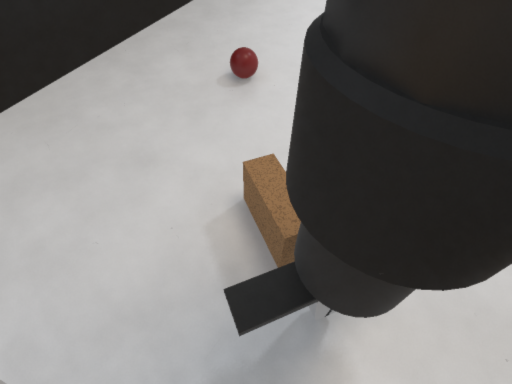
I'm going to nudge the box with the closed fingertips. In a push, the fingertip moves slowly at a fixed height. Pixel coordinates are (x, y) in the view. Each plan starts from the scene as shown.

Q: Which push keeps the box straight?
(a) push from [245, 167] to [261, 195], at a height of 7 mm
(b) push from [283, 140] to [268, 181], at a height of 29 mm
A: (a)

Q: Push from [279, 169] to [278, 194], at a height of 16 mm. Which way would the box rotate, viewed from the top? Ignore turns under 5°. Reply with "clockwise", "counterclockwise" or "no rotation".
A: counterclockwise

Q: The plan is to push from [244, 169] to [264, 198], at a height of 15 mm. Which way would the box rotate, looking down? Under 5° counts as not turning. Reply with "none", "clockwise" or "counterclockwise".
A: none

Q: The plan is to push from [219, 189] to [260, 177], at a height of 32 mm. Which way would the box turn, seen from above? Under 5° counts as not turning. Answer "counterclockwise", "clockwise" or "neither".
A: clockwise

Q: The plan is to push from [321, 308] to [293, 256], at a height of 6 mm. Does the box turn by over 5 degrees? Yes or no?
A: No

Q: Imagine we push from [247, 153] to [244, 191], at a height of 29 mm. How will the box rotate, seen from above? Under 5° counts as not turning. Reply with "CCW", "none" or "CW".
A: CCW
